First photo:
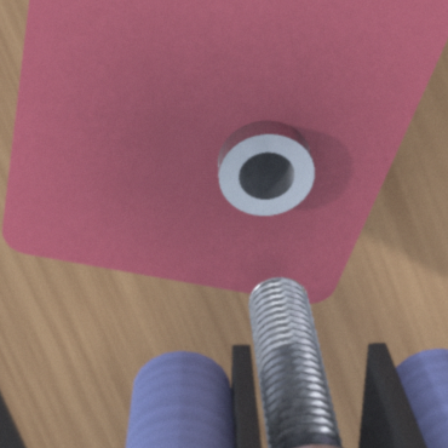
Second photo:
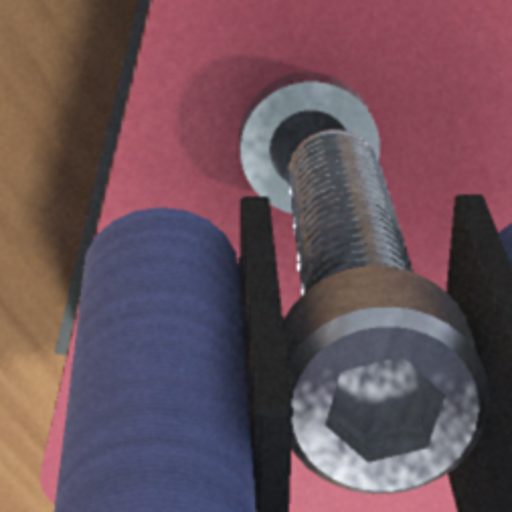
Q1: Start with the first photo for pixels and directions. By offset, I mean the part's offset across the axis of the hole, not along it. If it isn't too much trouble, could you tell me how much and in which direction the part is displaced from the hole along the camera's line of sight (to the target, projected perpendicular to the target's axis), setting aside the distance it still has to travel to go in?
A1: 6 mm away from the camera

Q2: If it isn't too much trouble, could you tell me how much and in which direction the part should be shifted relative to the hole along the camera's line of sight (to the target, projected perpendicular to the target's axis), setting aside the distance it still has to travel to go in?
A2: 6 mm toward the camera

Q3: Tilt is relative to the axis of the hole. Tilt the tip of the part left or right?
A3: Right

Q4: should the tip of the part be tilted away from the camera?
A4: no

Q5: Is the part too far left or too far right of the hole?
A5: left

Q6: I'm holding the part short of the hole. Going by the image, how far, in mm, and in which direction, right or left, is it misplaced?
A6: 1 mm, left

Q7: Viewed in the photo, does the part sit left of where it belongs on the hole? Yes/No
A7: Yes
